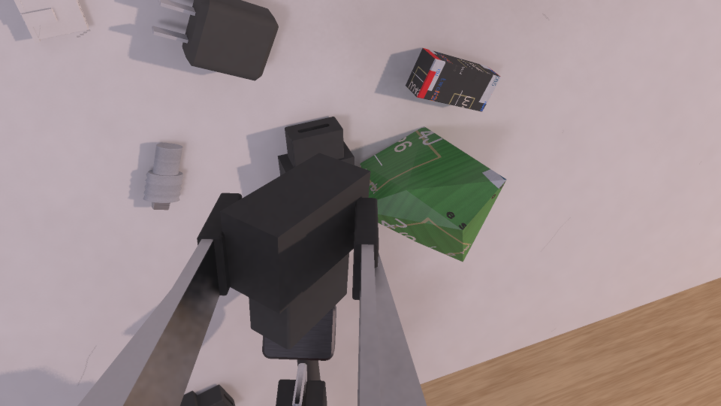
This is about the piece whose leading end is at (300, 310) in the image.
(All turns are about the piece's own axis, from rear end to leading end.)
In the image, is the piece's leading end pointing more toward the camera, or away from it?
Away
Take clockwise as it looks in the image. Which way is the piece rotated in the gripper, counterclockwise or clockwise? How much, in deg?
32° clockwise
